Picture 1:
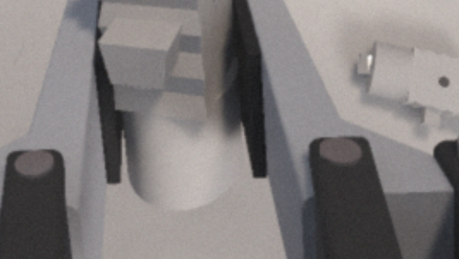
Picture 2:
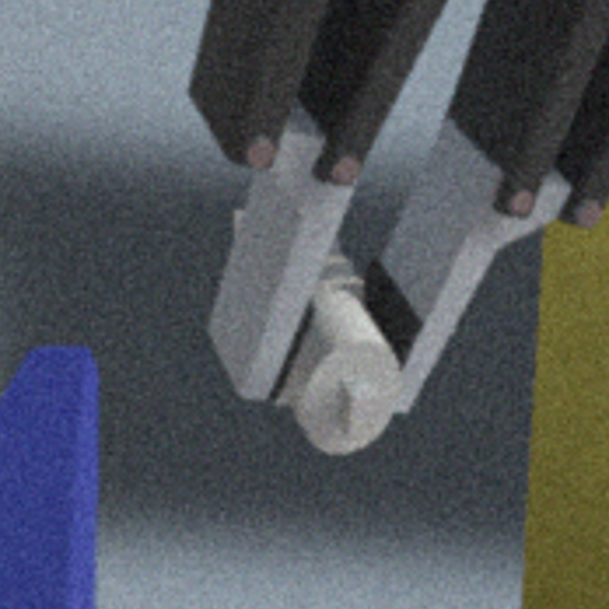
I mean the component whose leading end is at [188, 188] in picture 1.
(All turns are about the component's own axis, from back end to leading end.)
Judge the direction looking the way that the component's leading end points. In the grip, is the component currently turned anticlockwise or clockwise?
clockwise
